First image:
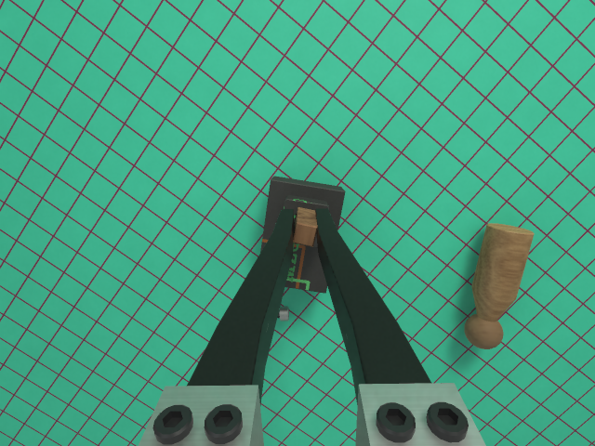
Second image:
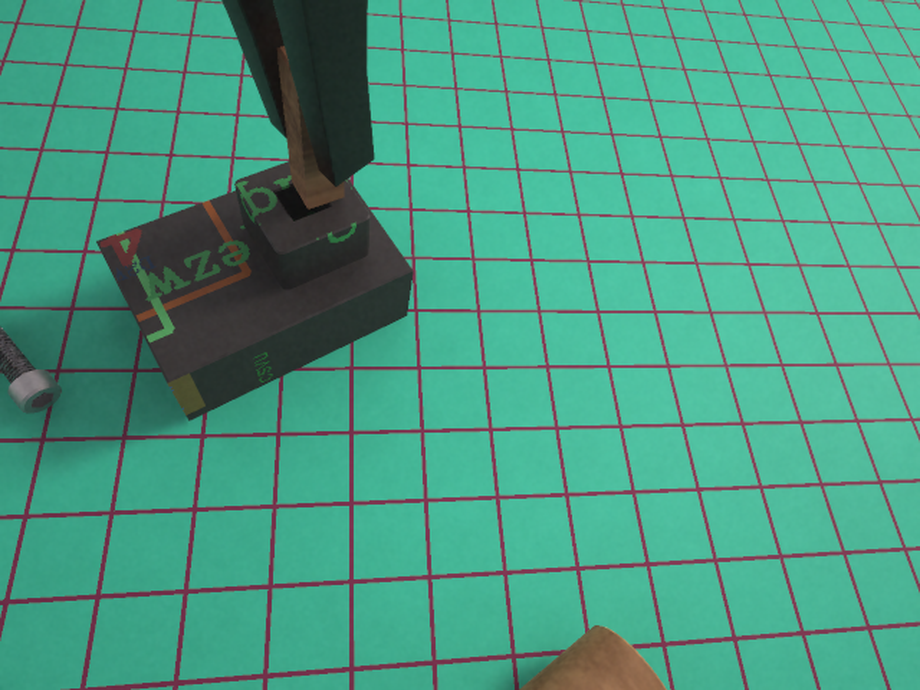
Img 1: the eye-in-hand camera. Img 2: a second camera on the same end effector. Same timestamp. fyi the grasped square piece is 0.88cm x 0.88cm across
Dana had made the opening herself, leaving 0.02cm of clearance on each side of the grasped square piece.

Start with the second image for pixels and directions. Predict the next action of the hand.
Turn the grasped square piece 3° counterclockwise, as seen from its rear end. Shift the grasped square piece 3.6 mm left and 1.6 mm toward the camera. Then guide it straight in.

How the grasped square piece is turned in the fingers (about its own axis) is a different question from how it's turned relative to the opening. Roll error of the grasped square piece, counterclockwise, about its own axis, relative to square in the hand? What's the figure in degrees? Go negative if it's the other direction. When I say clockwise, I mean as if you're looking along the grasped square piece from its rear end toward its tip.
-13
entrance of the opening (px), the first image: [303, 223]
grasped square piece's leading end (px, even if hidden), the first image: [304, 216]
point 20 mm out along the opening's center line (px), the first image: [303, 233]
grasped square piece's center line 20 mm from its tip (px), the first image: [304, 225]
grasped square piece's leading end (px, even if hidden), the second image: [318, 190]
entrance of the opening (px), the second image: [302, 198]
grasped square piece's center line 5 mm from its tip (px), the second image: [317, 175]
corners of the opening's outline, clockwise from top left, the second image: [274, 191], [311, 177], [330, 205], [293, 220]
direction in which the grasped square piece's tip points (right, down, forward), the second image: [-0.14, 0.47, 0.87]
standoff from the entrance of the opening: 0.5 mm
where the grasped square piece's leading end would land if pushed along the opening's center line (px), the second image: [318, 192]
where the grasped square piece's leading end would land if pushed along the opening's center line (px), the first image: [304, 216]

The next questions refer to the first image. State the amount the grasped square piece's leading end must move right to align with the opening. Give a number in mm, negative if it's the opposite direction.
-0.6
